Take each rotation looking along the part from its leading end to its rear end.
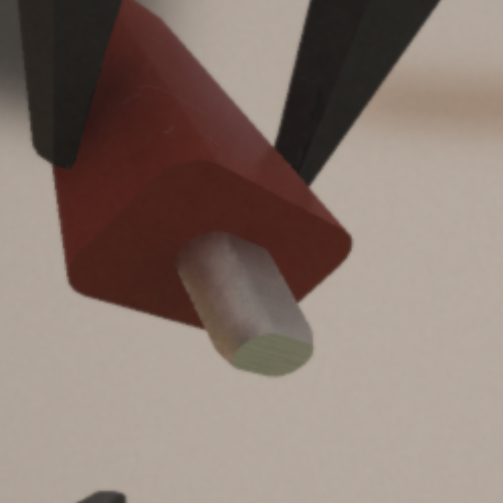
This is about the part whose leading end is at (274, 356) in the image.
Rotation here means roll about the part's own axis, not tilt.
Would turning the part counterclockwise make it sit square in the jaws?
Yes
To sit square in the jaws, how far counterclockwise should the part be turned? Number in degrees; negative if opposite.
14
